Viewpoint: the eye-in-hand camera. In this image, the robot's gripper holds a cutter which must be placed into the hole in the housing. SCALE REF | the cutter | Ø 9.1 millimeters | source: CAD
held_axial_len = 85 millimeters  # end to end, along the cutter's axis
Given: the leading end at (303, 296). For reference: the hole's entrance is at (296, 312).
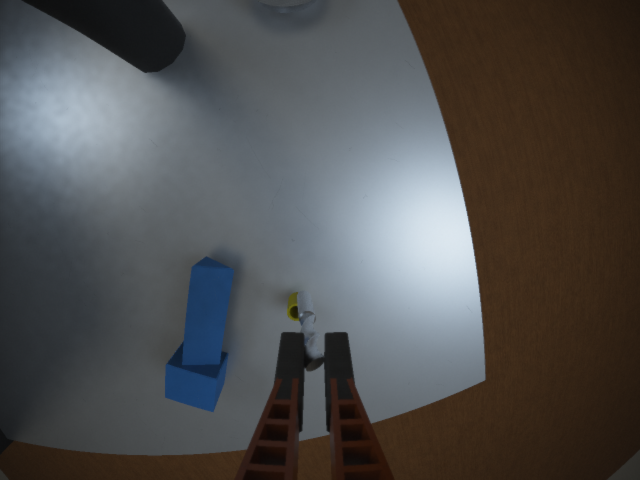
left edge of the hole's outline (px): (289, 312)
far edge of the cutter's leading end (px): (303, 301)
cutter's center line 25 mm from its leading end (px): (306, 310)
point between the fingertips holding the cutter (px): (314, 348)
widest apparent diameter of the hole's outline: 14 px
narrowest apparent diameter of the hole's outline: 13 px
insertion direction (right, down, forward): [-0.03, -0.17, 0.99]
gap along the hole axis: 20.8 mm
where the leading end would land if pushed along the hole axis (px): (303, 286)
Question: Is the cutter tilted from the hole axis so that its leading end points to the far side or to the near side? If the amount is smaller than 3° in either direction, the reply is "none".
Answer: none
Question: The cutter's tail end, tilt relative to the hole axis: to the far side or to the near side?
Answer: near side
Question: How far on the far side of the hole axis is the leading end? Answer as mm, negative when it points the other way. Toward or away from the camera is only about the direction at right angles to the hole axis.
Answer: -20.4
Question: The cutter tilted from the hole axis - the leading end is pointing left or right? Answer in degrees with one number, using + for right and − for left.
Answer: -3
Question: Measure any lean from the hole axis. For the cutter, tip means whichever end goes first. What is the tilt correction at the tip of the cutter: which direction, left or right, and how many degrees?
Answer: Right, 3°
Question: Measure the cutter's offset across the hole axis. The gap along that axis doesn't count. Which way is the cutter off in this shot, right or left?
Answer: It's off to the right.
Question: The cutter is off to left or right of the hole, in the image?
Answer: Right
